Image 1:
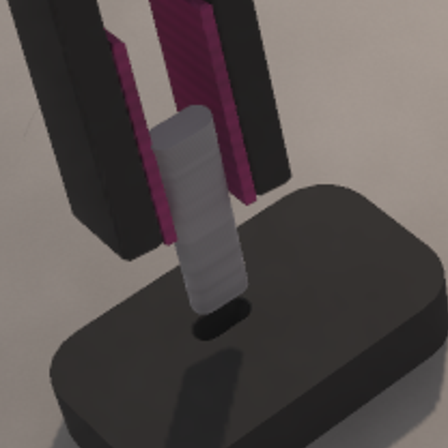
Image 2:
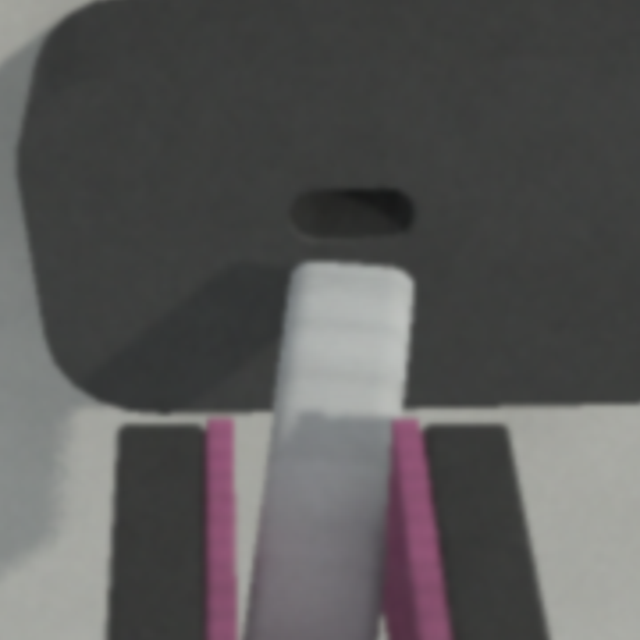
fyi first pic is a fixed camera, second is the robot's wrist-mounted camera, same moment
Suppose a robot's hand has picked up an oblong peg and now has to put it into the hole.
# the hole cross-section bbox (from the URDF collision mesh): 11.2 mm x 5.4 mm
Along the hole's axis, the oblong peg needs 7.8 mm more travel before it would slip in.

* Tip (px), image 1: (219, 293)
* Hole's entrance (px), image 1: (221, 318)
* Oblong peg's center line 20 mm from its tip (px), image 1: (203, 227)
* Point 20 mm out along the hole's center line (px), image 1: (201, 239)
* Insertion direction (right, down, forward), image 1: [0.04, 0.66, 0.75]
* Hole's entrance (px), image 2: (352, 215)
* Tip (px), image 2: (352, 283)
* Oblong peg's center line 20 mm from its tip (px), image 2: (331, 464)
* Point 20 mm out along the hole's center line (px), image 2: (348, 360)
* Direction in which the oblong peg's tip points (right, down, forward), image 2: [0.12, -0.82, 0.56]
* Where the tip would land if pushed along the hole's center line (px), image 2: (353, 229)
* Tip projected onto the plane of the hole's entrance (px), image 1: (227, 323)
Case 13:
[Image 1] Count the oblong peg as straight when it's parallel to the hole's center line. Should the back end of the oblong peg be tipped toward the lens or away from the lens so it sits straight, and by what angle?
Away from the lens, 11°
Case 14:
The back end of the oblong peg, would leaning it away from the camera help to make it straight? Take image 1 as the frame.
Yes
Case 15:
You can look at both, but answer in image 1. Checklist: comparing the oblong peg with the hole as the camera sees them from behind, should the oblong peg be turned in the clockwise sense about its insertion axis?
No
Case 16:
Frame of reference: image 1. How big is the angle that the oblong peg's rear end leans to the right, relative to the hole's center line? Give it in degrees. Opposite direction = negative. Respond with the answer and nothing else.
0
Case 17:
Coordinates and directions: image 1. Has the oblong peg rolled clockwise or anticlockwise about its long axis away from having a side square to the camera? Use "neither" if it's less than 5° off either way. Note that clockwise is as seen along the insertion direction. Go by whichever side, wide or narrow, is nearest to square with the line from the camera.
Anticlockwise
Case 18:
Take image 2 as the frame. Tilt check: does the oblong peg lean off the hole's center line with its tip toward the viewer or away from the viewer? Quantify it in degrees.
10° toward
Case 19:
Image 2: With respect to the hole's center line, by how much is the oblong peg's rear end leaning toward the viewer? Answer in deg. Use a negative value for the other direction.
-10
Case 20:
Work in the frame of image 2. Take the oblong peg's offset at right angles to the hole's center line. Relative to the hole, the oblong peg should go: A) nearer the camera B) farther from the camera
A
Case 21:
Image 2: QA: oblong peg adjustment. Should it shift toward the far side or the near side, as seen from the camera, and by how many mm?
Near side, 1.6 mm
